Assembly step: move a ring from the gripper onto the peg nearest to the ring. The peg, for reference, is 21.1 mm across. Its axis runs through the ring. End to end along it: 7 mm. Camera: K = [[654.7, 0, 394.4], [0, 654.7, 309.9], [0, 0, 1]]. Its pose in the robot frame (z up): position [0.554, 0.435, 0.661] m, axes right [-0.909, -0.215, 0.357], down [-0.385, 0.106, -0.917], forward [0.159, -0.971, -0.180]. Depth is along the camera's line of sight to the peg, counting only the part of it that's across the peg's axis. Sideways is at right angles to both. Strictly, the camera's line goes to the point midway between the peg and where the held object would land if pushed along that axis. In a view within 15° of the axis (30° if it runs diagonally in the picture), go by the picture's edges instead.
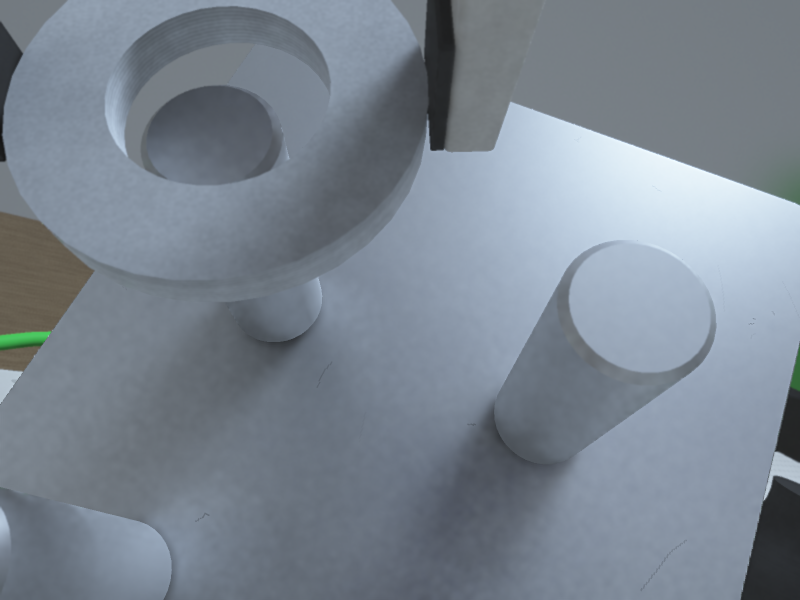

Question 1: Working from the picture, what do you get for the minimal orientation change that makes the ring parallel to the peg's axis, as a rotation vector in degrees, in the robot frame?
[0, 0, 0]
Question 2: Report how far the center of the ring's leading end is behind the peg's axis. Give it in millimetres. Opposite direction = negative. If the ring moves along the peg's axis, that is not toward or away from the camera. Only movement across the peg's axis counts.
-2.0
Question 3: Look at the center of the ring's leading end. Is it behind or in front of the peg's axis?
In front
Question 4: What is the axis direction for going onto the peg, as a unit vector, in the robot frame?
[0.00, -0.85, -0.52]
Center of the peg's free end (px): [209, 135]
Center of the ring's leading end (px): [230, 123]
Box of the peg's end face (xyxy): [146, 85, 271, 188]
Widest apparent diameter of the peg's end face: 127 px
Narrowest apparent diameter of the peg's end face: 100 px
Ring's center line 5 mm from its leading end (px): [221, 99]
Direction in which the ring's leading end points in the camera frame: [0.00, 0.38, 0.92]
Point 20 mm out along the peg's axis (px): [166, 29]
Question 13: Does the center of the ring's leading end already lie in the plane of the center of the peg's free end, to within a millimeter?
No
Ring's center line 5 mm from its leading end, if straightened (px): [221, 99]
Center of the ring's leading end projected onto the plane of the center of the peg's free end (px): [235, 138]
